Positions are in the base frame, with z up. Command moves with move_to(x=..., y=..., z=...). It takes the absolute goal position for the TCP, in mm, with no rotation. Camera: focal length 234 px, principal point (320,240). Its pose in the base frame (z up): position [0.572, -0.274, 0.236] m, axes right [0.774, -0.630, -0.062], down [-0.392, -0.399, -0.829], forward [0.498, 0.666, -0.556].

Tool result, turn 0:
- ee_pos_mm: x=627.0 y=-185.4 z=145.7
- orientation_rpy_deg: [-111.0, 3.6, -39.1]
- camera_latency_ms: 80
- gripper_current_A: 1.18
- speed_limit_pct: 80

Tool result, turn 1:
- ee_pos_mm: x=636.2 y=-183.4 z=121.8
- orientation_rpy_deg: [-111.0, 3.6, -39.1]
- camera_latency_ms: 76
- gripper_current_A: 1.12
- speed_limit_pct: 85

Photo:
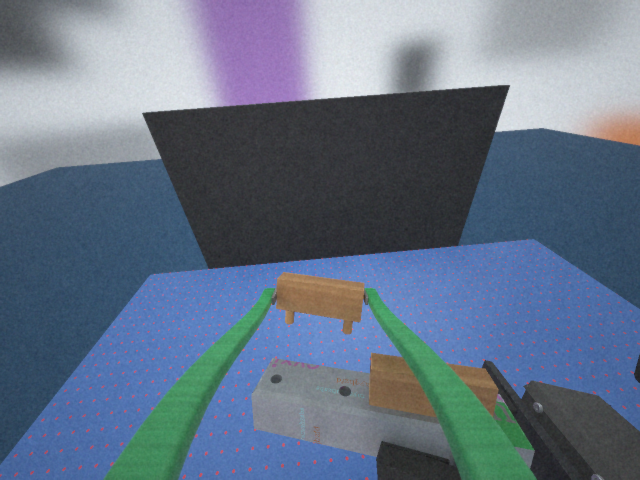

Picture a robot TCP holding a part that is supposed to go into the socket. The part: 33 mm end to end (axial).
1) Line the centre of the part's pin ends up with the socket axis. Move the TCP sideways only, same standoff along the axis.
move_to(x=615.5, y=-203.2, z=133.0)
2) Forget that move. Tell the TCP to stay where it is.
move_to(x=636.2, y=-183.4, z=121.8)
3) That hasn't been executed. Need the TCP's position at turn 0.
x=627.0 y=-185.4 z=145.7
